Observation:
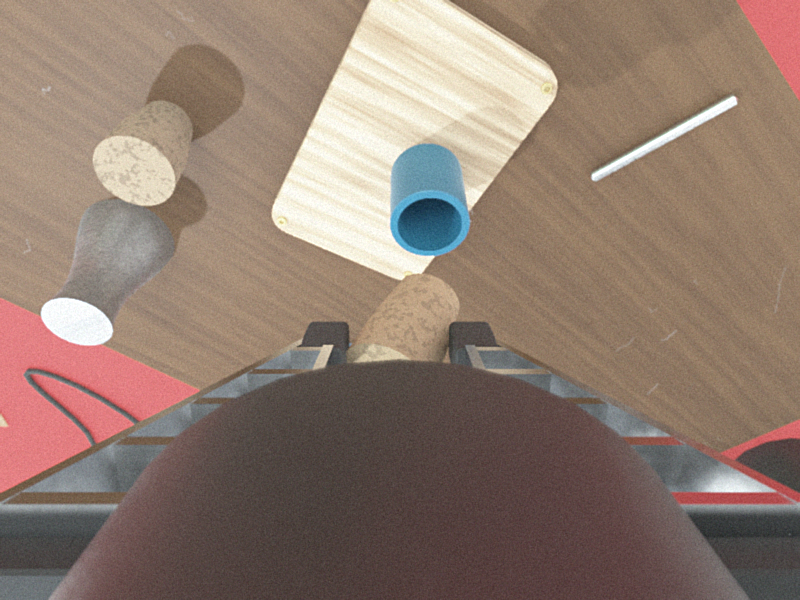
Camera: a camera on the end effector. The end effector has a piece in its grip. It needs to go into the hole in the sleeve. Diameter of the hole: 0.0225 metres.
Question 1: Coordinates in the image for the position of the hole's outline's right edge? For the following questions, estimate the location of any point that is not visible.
(462, 223)
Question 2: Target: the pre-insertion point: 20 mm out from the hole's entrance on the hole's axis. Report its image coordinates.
(432, 261)
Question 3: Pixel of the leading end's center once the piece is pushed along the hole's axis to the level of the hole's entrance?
(423, 214)
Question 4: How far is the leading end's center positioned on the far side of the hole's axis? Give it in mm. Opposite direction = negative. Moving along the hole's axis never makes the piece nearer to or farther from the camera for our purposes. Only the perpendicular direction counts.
-4.9
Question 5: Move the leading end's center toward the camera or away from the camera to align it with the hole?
Away
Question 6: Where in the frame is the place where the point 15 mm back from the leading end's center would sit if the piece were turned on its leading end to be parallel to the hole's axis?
(430, 337)
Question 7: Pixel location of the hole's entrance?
(429, 225)
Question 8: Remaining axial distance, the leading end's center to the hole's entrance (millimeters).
43.0 mm
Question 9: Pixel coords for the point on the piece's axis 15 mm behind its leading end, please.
(408, 334)
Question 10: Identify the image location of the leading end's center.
(427, 299)
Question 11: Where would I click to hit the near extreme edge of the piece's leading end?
(426, 273)
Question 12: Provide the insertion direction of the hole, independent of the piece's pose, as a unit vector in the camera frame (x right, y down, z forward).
[0.00, -0.68, 0.73]
